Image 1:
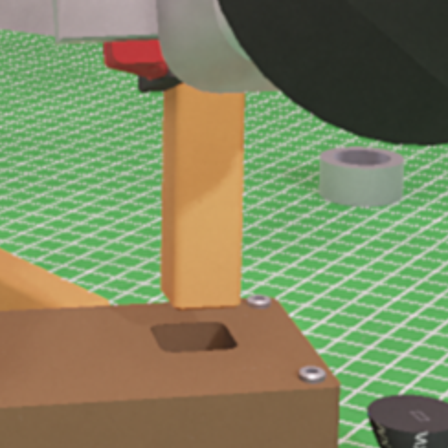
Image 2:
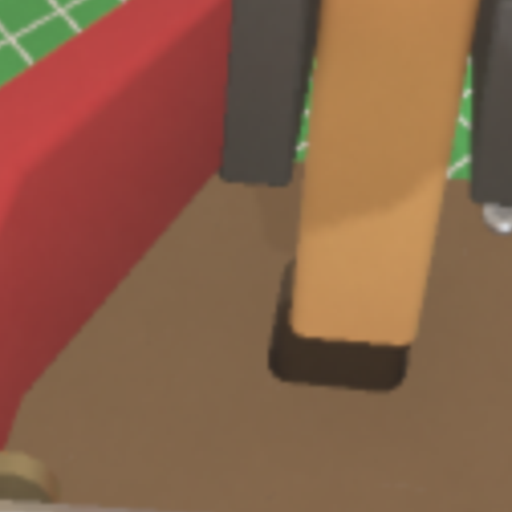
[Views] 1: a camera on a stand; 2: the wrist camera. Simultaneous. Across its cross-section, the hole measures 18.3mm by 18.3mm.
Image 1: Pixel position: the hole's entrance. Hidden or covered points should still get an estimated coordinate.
(193, 336)

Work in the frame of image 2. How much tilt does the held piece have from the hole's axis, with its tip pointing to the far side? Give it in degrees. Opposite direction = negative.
-2

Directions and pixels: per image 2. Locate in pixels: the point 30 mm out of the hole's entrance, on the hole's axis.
(357, 194)

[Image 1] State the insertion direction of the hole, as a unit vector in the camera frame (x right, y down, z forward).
[0.00, 0.98, 0.20]

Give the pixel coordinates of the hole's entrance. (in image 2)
(343, 321)

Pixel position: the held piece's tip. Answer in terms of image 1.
(199, 300)

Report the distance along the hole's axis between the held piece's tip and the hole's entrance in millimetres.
9.0 mm

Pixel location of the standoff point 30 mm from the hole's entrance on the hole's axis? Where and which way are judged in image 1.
(194, 213)

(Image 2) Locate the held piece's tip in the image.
(358, 287)

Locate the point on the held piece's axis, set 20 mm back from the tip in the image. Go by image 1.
(201, 216)

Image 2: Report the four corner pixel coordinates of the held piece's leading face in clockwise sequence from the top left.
(310, 235), (415, 245), (407, 342), (297, 332)

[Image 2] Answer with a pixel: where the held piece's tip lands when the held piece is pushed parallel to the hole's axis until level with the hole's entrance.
(354, 323)

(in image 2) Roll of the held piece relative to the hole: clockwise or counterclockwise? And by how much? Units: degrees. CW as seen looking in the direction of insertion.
Counterclockwise, 2°

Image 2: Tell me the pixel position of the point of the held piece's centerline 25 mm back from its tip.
(374, 171)

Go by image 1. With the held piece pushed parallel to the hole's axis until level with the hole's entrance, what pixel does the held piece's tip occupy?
(199, 336)

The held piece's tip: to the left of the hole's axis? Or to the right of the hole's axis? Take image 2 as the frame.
Right

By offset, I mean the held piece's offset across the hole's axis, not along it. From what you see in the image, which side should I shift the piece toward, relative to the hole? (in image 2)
The left

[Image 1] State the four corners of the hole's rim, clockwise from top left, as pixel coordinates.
(147, 324), (222, 320), (241, 349), (162, 353)

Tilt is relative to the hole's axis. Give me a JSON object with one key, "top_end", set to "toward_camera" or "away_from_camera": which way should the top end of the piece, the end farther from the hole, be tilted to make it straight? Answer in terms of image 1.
{"top_end": "toward_camera"}
